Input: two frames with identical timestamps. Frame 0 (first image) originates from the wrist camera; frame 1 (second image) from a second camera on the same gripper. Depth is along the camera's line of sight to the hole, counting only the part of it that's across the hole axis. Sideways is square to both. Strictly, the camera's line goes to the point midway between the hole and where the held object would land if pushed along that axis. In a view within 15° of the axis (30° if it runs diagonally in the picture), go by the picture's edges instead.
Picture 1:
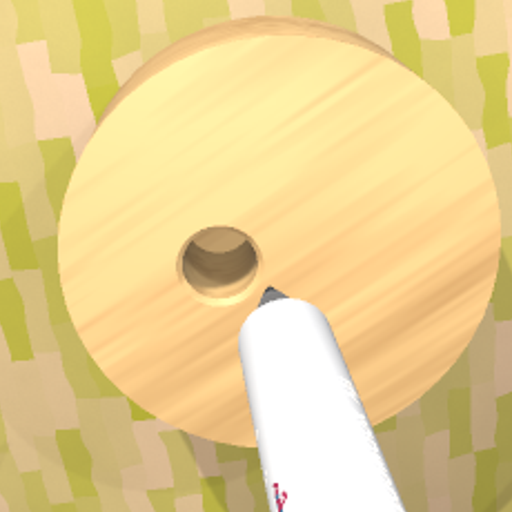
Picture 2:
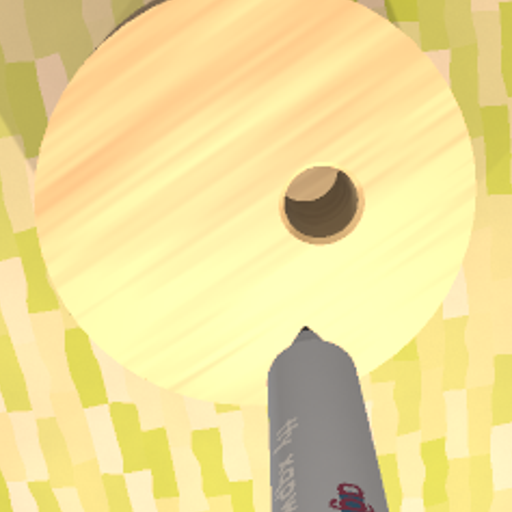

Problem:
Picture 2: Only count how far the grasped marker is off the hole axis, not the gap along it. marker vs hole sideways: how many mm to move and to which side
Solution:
14.1 mm, right

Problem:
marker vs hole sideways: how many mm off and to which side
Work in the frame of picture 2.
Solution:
14.1 mm, left

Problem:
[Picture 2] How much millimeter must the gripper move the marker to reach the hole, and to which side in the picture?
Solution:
14.1 mm to the right

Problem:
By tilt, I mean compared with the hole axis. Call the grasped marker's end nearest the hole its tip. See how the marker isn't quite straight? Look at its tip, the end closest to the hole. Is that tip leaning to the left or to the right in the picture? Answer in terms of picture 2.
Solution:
Right

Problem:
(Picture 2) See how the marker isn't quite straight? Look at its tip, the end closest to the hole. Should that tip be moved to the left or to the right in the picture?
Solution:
Left

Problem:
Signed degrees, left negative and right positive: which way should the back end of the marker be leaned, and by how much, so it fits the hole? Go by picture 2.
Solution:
+3°

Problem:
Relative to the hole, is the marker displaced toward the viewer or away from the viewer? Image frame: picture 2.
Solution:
Away from the viewer

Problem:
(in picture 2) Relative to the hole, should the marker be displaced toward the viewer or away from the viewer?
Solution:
Toward the viewer

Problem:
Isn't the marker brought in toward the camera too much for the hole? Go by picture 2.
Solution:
No

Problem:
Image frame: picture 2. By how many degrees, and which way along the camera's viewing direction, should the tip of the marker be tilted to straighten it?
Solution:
2° toward the camera

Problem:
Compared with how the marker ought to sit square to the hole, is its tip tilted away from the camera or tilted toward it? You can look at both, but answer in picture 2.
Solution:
Away from the camera
